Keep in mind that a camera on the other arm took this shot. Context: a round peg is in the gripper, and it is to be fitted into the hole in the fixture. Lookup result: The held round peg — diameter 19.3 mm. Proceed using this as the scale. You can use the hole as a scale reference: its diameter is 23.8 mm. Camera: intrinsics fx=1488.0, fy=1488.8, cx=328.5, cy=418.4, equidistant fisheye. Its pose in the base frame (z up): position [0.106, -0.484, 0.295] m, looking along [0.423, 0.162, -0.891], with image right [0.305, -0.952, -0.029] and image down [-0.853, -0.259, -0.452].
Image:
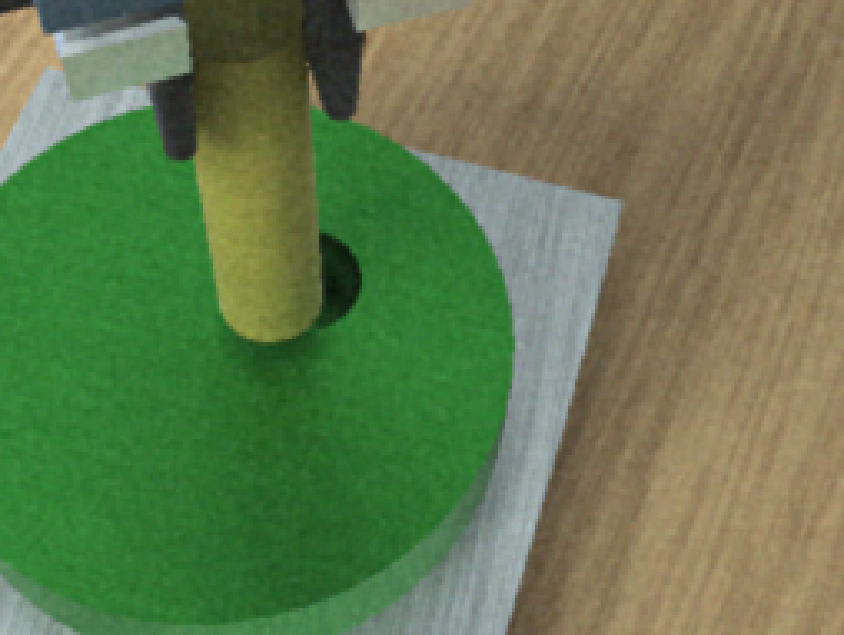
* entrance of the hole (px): [300, 279]
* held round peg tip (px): [270, 297]
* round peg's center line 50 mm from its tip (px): [251, 133]
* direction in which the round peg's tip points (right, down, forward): [0.03, 0.45, 0.89]
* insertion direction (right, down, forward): [0.03, 0.45, 0.89]
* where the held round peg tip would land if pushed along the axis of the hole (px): [272, 312]
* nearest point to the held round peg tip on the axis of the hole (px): [299, 263]
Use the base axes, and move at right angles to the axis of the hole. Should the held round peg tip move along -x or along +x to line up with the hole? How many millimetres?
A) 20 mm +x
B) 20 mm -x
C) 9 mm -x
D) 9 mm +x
D
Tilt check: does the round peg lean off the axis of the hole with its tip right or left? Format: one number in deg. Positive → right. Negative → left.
0
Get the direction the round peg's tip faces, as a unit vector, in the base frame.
[0.00, 0.00, -1.00]
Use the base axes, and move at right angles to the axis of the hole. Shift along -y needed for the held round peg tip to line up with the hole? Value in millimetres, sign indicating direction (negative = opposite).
+3
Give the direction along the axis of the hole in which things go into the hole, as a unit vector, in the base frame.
[0.00, 0.00, -1.00]
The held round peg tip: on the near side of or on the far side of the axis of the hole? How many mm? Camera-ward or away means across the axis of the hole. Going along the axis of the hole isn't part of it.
near side, 7 mm
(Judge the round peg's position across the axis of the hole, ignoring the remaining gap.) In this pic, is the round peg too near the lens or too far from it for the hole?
Too near
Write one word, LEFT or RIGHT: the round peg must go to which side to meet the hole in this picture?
RIGHT
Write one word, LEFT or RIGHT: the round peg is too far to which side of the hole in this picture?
LEFT
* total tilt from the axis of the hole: 0°
